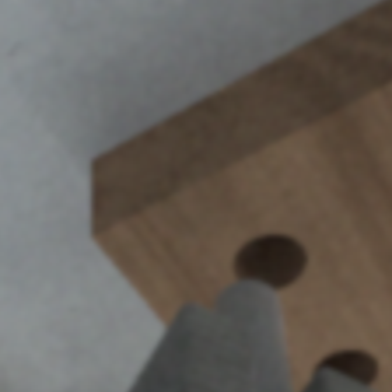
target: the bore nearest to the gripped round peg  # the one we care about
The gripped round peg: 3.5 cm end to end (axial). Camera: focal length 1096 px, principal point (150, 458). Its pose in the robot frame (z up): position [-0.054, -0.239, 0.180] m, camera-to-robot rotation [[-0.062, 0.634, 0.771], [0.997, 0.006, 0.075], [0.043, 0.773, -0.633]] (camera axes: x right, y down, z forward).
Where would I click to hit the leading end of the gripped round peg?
(247, 310)
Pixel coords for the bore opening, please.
(270, 263)
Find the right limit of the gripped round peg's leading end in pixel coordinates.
(281, 305)
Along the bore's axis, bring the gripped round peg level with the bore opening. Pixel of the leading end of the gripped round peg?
(239, 259)
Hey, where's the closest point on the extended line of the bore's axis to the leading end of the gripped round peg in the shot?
(278, 314)
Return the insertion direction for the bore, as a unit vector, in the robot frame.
[0.00, 0.00, -1.00]
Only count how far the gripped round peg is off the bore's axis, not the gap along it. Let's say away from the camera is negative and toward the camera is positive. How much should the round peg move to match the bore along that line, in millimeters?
-1.7 mm
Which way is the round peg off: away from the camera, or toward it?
toward
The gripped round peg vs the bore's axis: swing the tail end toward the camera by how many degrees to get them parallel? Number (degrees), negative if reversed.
-14.6
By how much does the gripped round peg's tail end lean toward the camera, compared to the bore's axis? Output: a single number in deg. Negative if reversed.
14.6
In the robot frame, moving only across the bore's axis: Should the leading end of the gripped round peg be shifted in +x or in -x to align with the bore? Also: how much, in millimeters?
+x, 0.6 mm
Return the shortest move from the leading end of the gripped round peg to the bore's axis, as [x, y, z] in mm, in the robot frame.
[0.6, 4.5, 0.0]
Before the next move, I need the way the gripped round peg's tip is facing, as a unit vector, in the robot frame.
[0.24, 0.08, -0.97]
